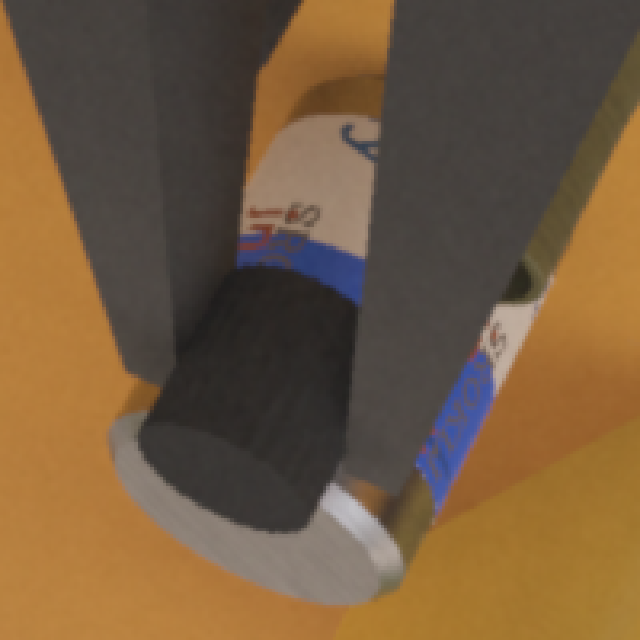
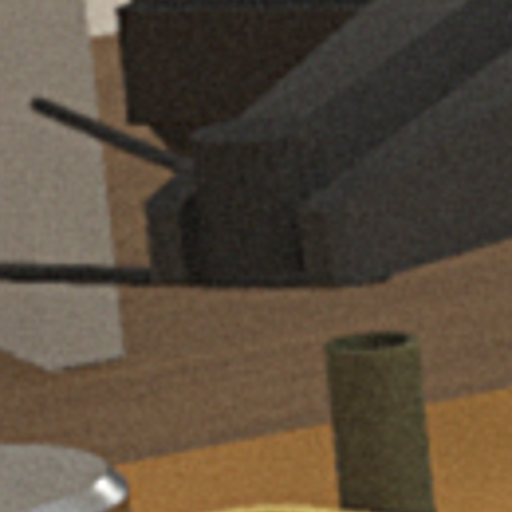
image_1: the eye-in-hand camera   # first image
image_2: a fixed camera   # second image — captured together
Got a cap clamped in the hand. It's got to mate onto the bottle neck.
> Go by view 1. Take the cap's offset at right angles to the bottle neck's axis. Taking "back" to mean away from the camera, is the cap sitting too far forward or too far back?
too far back
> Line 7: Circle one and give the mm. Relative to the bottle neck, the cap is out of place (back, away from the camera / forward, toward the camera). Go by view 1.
Back, away from the camera, 3.6 mm
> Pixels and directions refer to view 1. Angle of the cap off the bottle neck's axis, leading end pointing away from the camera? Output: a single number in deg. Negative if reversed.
0
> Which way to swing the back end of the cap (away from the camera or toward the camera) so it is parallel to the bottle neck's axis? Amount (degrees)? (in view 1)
0°
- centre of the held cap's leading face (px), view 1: (307, 322)
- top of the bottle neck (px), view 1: (480, 266)
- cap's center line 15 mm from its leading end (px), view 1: (225, 474)
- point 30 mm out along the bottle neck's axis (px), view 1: (320, 577)
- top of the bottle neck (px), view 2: (371, 341)
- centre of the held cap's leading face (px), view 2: (270, 262)
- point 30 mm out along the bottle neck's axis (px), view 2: (346, 83)
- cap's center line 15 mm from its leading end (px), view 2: (257, 133)
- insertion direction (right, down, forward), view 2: [0.06, 0.97, 0.26]
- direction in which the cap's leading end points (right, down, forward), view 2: [0.06, 0.97, 0.26]
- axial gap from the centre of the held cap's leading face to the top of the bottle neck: 9.8 mm
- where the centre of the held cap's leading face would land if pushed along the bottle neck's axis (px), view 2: (278, 345)
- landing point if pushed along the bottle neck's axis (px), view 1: (359, 227)
